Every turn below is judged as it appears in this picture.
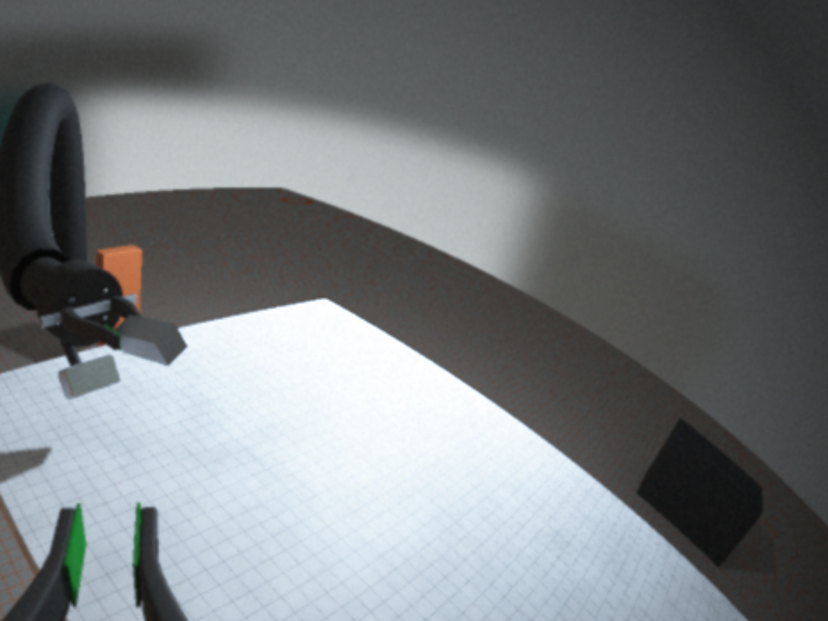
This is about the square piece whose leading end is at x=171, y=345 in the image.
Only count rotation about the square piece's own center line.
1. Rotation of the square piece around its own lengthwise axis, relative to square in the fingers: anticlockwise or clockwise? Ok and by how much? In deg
27 degrees anticlockwise
